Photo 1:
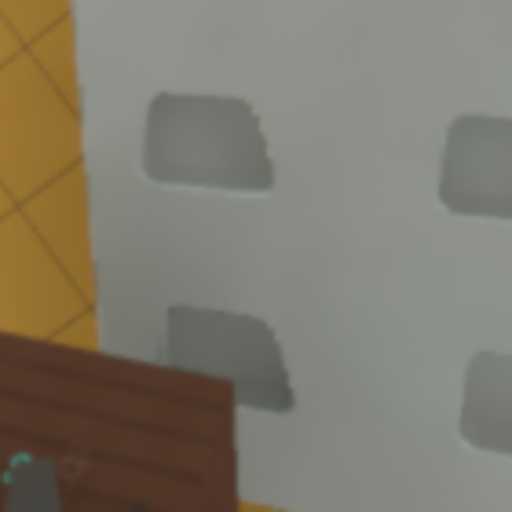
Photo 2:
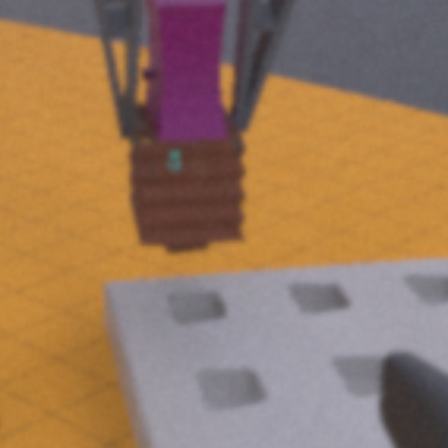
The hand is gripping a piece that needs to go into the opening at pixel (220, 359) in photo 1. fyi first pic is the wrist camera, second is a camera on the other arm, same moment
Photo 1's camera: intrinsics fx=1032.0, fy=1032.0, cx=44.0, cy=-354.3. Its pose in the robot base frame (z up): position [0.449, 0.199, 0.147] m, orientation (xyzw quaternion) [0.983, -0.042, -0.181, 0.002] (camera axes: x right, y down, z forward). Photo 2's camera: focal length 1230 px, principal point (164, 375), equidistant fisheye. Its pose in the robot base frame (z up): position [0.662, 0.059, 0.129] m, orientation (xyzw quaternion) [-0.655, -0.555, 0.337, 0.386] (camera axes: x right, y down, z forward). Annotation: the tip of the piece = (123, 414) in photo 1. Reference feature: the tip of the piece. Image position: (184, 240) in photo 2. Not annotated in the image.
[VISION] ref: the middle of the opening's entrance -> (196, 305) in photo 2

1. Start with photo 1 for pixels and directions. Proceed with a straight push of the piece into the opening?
Not yet. Turn the piece 3° counterclockwise, as seen from its tail end. Shift the piece 9.1 mm right and 4.7 mm closer to the camera. Then slide it straight in.
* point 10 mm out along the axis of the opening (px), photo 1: (205, 413)
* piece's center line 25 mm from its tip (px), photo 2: (183, 136)
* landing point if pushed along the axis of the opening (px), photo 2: (184, 287)
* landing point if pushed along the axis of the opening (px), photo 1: (147, 353)

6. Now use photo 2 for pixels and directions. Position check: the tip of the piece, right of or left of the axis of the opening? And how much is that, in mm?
2.6 mm left

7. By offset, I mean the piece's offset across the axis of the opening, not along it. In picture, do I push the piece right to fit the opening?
Yes
